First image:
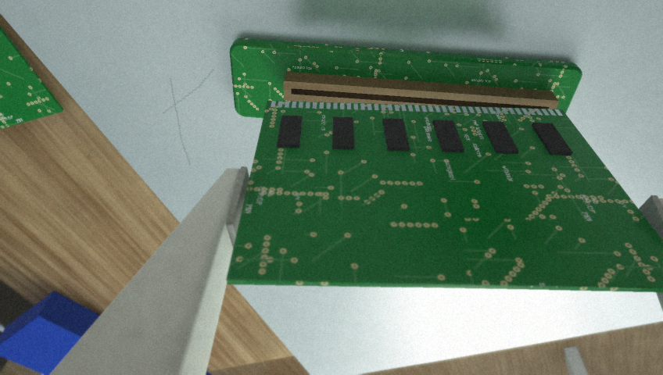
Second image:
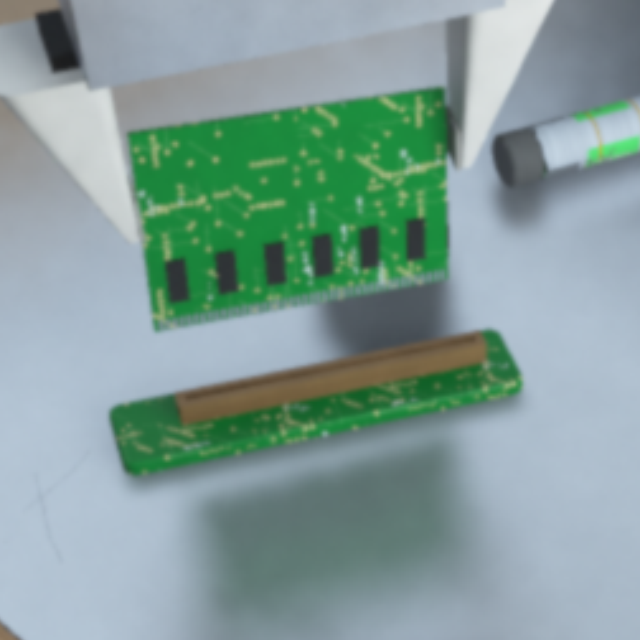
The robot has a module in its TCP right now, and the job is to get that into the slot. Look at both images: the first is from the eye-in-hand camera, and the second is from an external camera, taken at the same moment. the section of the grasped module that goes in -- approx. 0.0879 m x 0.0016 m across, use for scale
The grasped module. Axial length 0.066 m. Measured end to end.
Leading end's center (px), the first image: [415, 106]
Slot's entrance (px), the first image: [420, 100]
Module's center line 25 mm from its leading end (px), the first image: [429, 156]
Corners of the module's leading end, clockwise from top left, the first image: [274, 100], [554, 108], [553, 113], [274, 105]
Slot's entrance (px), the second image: [333, 367]
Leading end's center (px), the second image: [304, 304]
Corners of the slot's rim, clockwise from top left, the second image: [190, 394], [468, 337], [470, 341], [191, 399]
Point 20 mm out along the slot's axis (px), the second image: [327, 314]
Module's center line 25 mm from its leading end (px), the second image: [299, 234]
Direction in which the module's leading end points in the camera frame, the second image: [-0.08, 0.73, 0.67]
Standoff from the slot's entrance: 19.3 mm
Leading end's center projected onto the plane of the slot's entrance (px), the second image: [310, 354]
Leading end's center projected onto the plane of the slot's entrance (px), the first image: [409, 77]
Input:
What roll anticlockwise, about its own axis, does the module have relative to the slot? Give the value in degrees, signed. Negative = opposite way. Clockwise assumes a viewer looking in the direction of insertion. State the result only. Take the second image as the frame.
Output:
+2
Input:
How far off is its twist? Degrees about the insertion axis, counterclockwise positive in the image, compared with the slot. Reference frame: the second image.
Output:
+2
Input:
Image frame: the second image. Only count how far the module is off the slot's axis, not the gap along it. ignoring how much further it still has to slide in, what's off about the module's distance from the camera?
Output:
it's too far
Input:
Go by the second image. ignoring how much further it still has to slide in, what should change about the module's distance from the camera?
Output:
make it closer
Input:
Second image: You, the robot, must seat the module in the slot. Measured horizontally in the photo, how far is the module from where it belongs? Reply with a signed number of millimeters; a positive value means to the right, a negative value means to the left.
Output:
-6.4 mm
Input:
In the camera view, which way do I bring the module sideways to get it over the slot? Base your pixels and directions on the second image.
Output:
To the right
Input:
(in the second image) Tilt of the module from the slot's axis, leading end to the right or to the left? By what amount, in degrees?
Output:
2° left
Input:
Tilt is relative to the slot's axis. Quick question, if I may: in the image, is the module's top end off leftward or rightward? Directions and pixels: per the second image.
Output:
It is off 2° rightward.
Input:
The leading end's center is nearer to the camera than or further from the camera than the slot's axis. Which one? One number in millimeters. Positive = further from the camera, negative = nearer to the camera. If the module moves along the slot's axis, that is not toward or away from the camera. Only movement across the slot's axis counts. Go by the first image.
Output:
-9.3
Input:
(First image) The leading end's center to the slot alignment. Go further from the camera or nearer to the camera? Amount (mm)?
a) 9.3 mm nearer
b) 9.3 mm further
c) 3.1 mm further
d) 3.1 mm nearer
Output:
b
